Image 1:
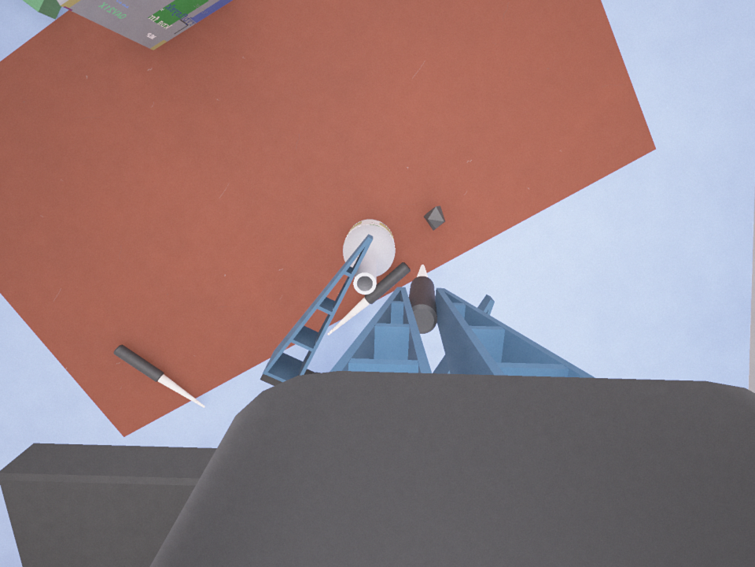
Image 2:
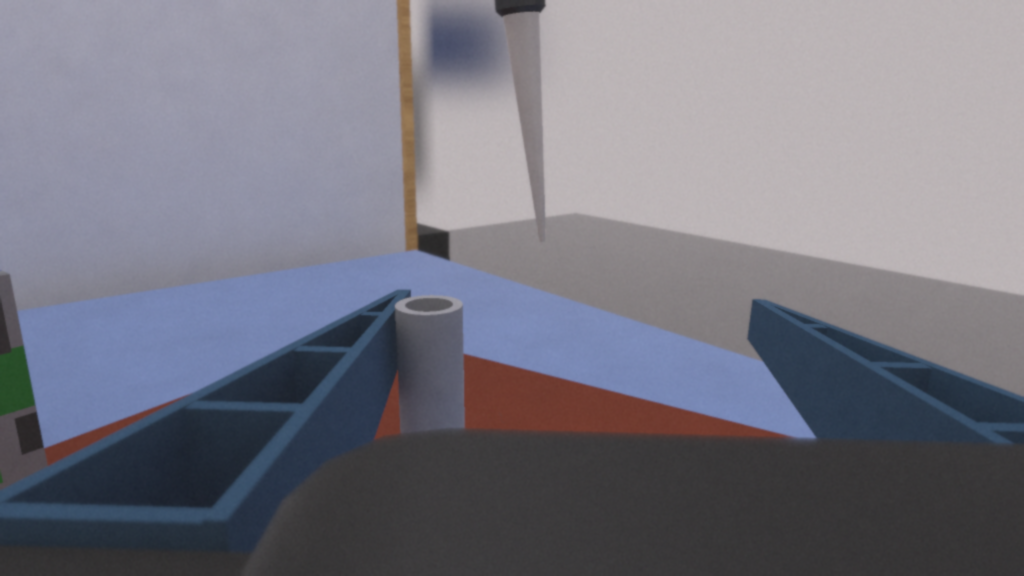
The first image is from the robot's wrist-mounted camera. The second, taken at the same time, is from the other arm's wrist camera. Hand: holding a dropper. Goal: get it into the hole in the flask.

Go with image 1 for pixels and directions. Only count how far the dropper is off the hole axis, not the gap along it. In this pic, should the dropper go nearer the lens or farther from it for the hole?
Farther
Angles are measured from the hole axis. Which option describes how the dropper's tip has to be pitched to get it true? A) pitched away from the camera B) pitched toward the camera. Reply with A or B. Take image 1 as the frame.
B
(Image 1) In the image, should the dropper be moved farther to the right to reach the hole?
No
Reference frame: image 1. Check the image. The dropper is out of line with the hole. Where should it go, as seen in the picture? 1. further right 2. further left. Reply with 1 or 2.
2
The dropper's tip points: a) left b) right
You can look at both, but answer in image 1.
b
